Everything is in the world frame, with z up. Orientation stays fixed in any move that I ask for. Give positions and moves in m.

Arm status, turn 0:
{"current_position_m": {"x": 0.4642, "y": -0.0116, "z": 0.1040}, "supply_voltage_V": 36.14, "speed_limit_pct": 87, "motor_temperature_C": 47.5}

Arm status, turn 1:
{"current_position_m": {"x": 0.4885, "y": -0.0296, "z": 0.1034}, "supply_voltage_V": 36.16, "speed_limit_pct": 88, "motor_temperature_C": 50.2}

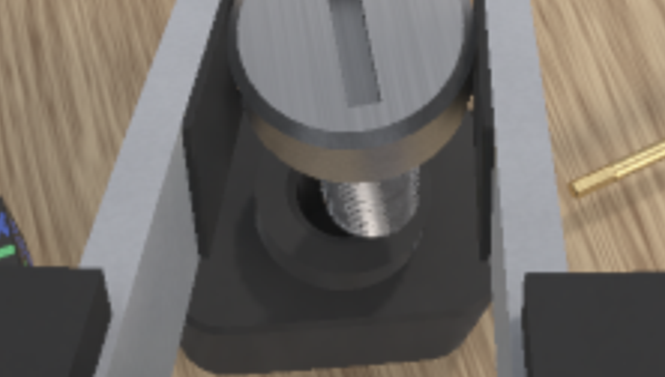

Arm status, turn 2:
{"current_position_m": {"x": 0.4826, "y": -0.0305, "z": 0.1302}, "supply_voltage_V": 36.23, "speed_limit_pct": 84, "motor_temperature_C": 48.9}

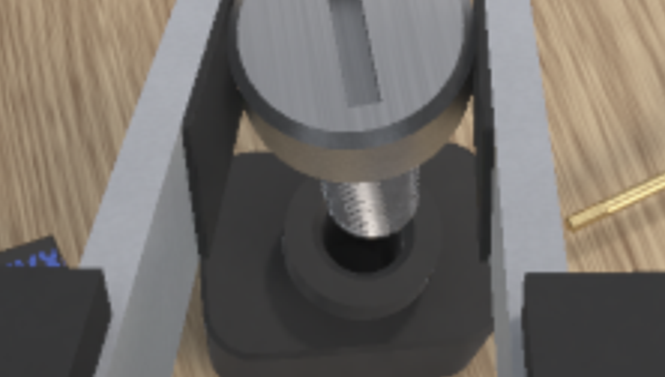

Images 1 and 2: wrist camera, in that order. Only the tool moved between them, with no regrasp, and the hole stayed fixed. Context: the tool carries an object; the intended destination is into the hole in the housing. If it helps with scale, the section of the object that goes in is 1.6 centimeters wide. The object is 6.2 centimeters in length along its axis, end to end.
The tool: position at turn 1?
{"x": 0.4885, "y": -0.0296, "z": 0.1034}

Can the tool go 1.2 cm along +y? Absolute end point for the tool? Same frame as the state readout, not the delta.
{"x": 0.4826, "y": -0.0185, "z": 0.1302}
